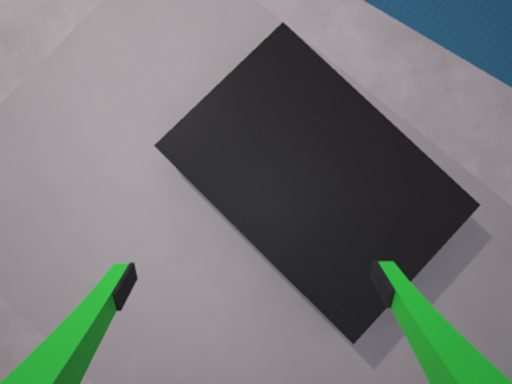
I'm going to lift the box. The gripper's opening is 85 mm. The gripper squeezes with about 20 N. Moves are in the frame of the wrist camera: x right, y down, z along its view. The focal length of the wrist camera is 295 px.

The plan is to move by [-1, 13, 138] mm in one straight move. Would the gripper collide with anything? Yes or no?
Yes

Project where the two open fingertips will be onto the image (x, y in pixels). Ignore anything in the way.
[202, 241] and [304, 240]

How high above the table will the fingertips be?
-20 mm

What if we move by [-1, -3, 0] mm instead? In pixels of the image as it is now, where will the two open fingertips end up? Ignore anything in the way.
[133, 262] and [367, 260]

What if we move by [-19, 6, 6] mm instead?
[93, 280] and [316, 278]
